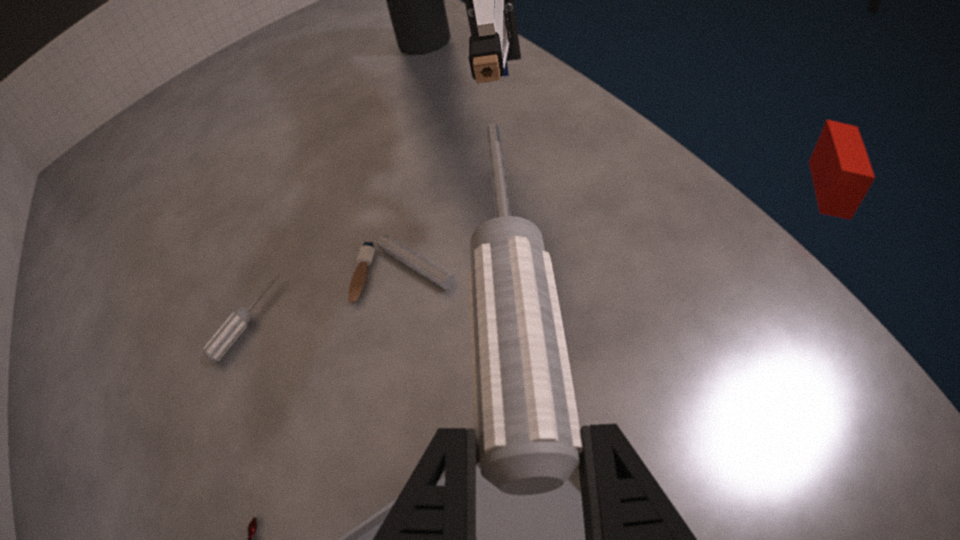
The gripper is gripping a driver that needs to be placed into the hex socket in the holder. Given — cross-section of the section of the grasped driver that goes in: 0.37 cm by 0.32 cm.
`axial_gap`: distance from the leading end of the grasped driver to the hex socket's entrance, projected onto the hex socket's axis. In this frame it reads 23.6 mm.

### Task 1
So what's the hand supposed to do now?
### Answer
Tilt the driver's rear end 2° to the left, pivoting on its leading end. Move the driver 1 mm to the left and 7 mm nearer to the camera. Then slide it straight in.

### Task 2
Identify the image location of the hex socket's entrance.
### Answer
[486, 72]

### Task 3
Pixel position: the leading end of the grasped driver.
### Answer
[492, 127]

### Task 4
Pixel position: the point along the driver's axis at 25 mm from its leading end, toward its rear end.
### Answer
[498, 178]

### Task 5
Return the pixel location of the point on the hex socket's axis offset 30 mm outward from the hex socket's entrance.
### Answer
[488, 118]

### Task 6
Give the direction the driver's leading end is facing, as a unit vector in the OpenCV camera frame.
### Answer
[-0.04, -0.75, 0.66]

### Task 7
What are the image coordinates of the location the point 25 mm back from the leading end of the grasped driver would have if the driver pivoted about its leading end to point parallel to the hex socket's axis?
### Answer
[495, 178]

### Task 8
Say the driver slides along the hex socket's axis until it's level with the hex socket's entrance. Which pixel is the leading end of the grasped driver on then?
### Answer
[490, 91]
